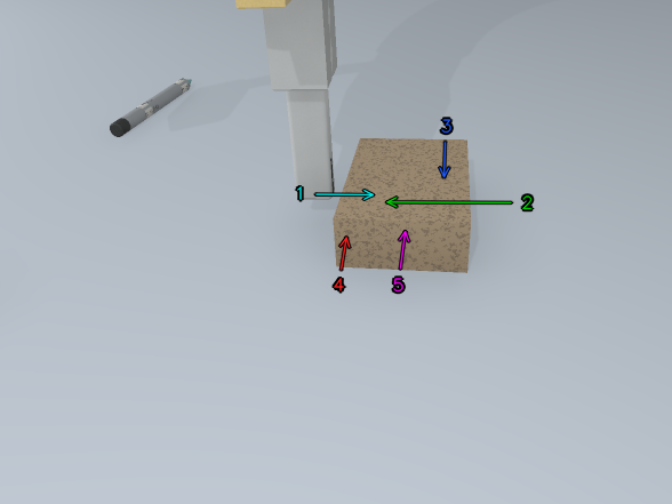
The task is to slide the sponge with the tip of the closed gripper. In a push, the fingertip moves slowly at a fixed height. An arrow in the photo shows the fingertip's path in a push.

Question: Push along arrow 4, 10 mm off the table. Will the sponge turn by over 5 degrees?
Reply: Yes.

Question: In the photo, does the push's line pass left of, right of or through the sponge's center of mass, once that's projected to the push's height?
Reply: Left of it

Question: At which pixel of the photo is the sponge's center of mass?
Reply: [407, 197]

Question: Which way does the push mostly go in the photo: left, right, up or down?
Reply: up

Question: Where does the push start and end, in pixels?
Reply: From [341, 269] to [346, 237]
